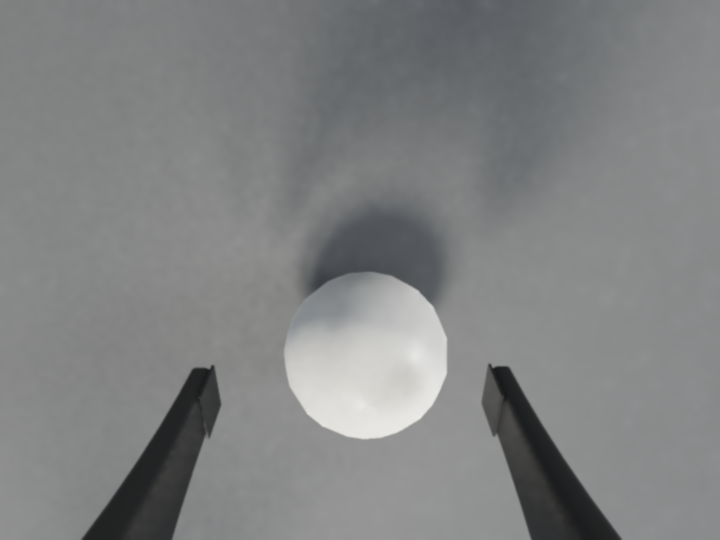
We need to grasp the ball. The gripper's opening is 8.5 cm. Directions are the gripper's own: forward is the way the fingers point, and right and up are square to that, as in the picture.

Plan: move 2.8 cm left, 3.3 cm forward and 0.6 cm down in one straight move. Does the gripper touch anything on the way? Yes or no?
Yes

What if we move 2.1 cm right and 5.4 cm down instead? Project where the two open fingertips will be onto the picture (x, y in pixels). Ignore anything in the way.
(294, 496) and (519, 493)
